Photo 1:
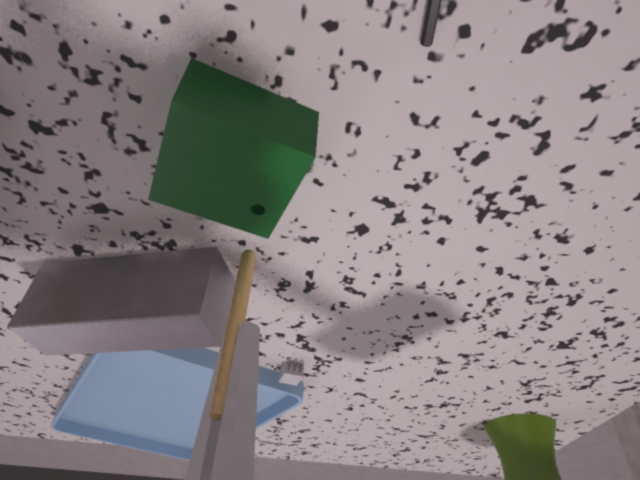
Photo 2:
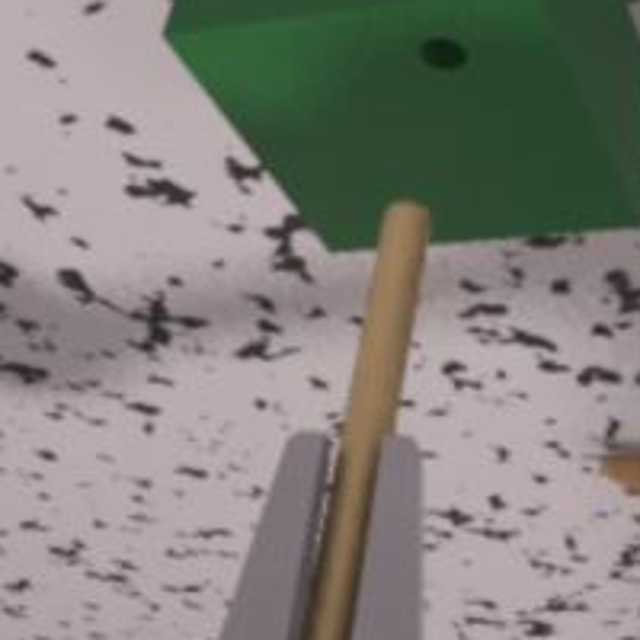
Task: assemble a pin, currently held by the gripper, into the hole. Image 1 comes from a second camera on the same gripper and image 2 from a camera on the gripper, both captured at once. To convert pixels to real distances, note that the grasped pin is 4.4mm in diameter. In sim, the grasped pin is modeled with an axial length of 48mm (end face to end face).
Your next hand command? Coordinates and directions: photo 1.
Move the pin 0.5 mm away from the camera. Then slide it straight in.
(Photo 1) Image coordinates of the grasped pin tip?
(249,251)
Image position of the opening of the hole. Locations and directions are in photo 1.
(257,209)
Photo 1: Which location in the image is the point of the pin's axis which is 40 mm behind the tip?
(224,384)
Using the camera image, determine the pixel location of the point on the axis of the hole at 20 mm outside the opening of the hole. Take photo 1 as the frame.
(248,259)
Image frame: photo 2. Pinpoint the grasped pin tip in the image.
(410,203)
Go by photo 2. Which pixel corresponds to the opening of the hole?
(443,54)
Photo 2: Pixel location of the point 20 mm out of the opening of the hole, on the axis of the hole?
(409,224)
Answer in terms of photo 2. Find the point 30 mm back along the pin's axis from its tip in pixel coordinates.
(352,514)
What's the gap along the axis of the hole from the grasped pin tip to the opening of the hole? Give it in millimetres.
17.5 mm
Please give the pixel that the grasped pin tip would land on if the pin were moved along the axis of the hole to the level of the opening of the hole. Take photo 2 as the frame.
(439,56)
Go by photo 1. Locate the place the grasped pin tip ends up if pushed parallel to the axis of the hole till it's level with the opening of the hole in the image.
(257,208)
